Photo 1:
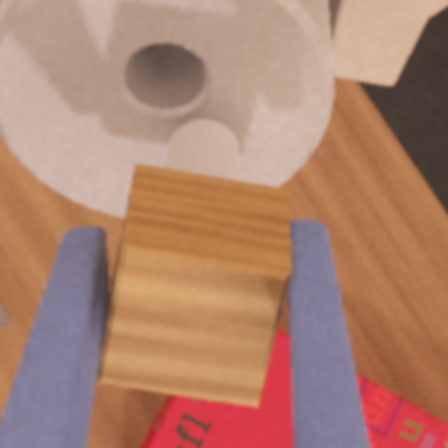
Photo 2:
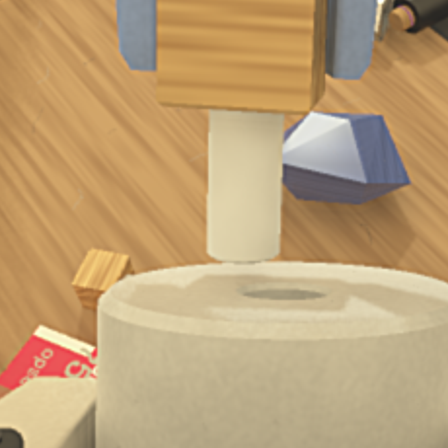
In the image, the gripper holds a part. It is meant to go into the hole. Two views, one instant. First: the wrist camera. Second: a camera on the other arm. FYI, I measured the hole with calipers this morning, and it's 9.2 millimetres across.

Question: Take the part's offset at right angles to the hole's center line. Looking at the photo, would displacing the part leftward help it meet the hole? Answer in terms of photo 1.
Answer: Yes
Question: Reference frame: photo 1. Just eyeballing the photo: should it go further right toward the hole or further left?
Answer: It should go further left.
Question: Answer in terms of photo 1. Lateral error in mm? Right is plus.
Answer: 4.9 mm
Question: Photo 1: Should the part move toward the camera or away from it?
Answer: toward
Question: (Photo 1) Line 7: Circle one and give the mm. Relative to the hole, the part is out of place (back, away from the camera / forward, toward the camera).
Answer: Back, away from the camera, 7.2 mm
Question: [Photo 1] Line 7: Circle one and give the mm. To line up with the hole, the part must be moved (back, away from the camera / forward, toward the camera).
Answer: Forward, toward the camera, 7.2 mm
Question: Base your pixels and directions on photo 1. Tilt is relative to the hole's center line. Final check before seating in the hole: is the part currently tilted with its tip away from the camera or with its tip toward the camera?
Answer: It is tilted with its tip 9.4° away from the camera.
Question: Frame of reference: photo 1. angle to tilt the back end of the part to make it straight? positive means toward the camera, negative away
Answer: -9.4°
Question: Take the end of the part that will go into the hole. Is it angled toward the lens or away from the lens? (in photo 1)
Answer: Away from the lens
